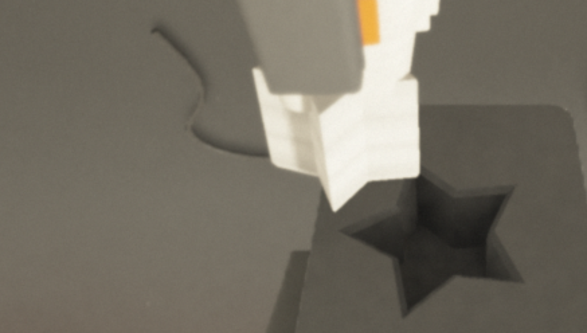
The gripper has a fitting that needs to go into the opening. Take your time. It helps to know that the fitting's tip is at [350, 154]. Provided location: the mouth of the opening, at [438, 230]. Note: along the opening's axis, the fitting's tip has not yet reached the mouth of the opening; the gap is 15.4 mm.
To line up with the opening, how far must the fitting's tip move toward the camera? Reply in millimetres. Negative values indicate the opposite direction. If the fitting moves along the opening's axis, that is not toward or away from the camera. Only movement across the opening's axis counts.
4
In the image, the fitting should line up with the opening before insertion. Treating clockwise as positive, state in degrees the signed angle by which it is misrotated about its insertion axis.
-13°
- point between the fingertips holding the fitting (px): [331, 15]
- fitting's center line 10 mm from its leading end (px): [345, 103]
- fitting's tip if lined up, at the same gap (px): [437, 164]
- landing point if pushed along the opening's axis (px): [359, 220]
